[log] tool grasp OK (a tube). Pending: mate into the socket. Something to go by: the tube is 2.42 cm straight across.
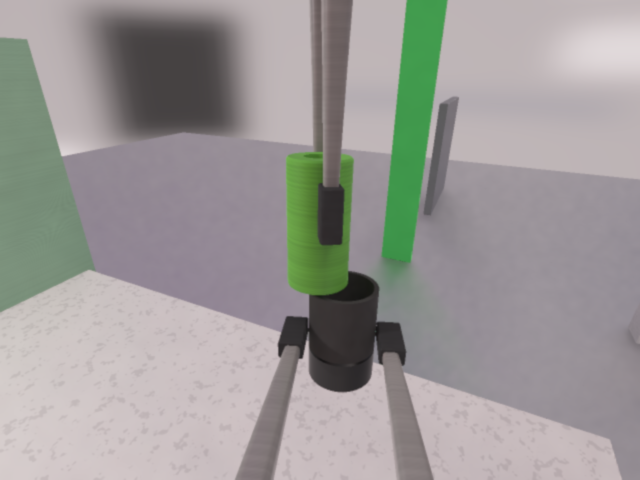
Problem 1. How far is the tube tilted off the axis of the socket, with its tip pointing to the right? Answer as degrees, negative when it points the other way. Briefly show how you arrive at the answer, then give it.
Tip at [317, 280]
30 mm back along its center line: [319, 208]
If it were straight, that would be at [319, 208]
The difference has a component of 0.0 px to the left
At about 2.67 px/mm, that's 0.0 / 2.67 = 0.0 mm
Its tail end leans asin(0.0 / 30) = 0° that way
=> 0
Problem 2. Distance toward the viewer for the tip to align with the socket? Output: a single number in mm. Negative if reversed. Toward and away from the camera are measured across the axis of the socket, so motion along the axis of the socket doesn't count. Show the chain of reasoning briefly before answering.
Tip at [317, 280], socket at [344, 285]
Gap along the axis ≈ 2.8 mm
Pushed straight in, it lands at [317, 286]
Its miss has a component of 1.5 px toward the viewer
Scale that way ≈ 1.17 px/mm
Offset = 1.5 / 1.17 = 1.3 mm
=> -1.3
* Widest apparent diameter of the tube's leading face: 60 px
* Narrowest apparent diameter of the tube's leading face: 28 px
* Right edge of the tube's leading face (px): [347, 281]
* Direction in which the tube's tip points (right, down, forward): [-0.02, 0.93, 0.36]
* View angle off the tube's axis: 63 degrees
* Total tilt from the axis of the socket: 0 degrees
